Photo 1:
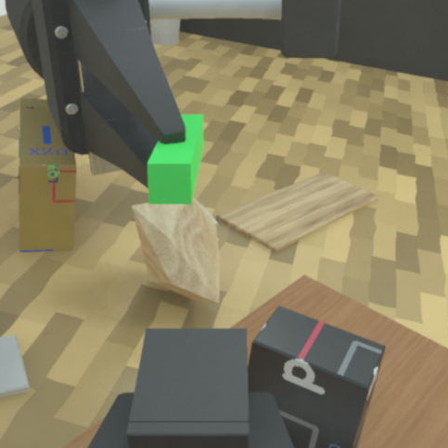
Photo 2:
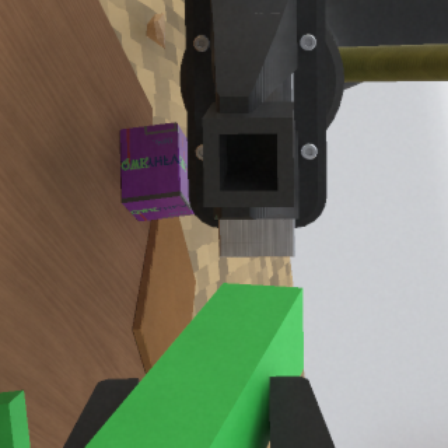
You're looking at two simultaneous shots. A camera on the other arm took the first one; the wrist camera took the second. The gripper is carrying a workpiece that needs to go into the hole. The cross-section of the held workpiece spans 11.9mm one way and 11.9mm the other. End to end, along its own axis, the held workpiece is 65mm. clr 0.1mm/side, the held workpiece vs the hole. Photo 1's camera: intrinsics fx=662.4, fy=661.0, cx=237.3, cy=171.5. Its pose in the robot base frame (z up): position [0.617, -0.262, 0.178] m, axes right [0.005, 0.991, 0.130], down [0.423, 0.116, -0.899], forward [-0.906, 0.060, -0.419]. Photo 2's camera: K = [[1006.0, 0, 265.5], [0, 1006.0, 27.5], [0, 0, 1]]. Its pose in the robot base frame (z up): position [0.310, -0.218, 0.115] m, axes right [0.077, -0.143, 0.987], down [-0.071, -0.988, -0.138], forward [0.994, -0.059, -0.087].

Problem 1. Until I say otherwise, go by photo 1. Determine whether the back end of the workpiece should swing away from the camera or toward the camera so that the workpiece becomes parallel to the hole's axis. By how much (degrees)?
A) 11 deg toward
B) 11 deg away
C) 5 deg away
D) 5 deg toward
A
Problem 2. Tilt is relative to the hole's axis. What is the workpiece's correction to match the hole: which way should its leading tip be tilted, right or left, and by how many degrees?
Right, 2 degrees
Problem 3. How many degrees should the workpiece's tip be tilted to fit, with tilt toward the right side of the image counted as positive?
2°
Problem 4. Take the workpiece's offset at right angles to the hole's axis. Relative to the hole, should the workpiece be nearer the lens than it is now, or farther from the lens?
Farther
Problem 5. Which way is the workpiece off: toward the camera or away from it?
Toward the camera, 3.8 mm.
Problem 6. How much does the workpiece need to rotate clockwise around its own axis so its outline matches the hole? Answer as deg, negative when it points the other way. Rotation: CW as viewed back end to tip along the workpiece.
0
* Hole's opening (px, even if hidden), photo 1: (197,366)
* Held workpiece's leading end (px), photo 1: (169,184)
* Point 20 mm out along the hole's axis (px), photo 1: (202,301)
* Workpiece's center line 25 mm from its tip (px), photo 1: (177,159)
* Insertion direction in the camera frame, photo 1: [0.00, 0.46, -0.89]
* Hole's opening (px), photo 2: (248,162)
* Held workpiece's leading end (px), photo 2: (263,325)
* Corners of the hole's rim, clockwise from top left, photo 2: (219,134), (277,133), (277,191), (219,191)
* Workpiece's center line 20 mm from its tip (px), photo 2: (228,381)
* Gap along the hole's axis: 64.2 mm
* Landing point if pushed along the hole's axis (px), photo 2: (275,214)
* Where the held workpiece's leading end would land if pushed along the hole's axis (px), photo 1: (138,344)
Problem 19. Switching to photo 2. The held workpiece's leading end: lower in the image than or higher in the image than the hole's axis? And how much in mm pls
11.0 mm lower
